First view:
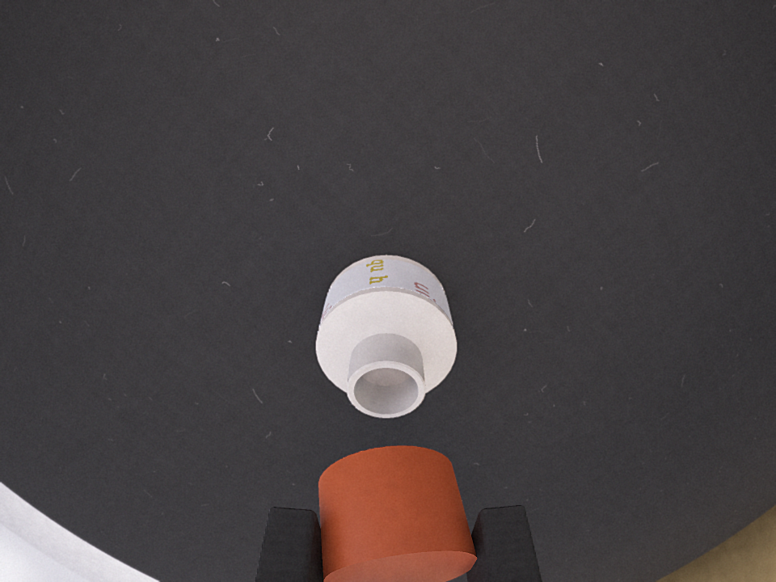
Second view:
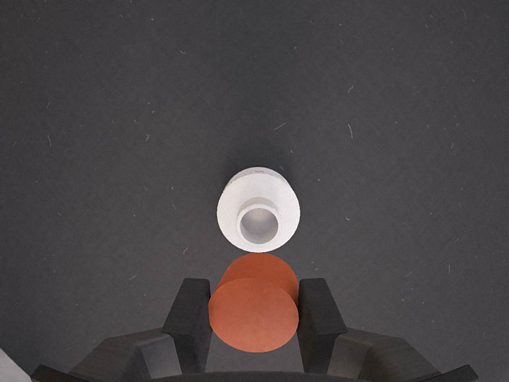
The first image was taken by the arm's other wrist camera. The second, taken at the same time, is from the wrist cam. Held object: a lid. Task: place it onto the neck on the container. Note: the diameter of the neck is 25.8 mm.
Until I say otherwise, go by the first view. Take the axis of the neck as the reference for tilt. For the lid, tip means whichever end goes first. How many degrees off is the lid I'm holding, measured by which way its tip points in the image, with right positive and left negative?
-7.6°
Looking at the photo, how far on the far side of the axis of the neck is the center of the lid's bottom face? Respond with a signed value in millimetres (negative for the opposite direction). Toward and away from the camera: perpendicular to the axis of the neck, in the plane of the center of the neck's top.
-11.4
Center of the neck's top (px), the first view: (386, 392)
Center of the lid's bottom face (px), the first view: (386, 481)
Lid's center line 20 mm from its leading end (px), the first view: (399, 560)
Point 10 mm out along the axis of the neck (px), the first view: (386, 414)
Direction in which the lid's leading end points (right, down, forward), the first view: [-0.13, -0.57, 0.81]
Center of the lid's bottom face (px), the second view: (260, 287)
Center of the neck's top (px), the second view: (259, 226)
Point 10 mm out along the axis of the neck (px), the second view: (259, 233)
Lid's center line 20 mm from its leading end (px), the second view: (253, 312)
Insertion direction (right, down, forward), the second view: [0.00, -0.22, 0.98]
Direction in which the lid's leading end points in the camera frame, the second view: [0.13, -0.13, 0.98]
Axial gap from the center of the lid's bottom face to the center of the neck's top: 42.6 mm
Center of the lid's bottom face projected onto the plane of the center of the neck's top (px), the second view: (258, 245)
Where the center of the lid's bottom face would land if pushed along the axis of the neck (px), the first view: (386, 365)
